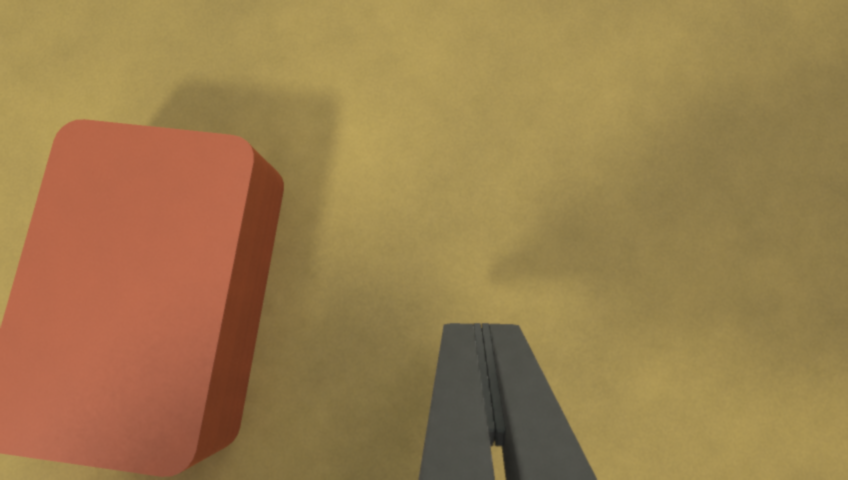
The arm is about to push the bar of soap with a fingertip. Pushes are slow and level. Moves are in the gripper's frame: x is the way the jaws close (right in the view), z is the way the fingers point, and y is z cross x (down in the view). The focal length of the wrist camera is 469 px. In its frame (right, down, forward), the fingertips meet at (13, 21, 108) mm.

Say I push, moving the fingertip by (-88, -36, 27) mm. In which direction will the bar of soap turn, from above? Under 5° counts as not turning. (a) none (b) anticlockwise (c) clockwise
b
